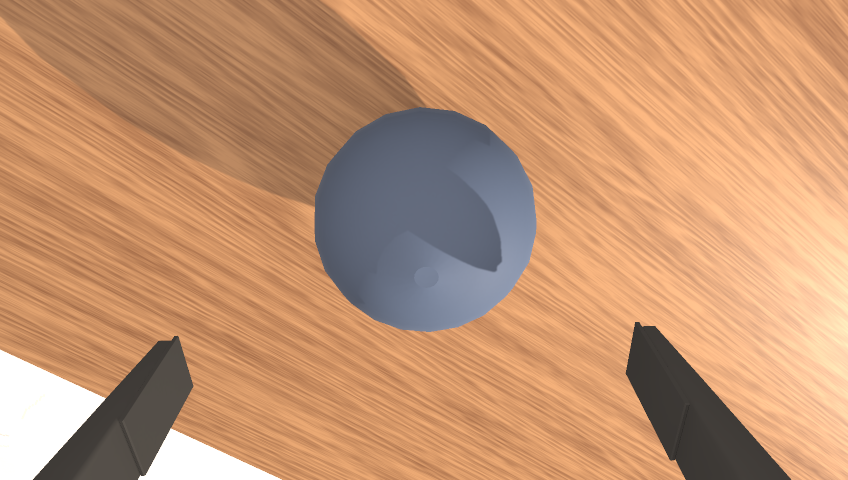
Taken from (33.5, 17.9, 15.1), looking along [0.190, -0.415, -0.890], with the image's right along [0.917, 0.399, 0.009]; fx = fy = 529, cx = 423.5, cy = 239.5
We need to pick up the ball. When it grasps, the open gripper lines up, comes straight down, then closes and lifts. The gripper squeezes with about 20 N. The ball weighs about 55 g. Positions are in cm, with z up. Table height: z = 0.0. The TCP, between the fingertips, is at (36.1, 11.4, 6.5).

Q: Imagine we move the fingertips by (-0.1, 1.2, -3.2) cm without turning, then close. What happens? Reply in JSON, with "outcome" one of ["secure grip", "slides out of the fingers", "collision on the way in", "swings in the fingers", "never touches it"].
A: {"outcome": "secure grip"}
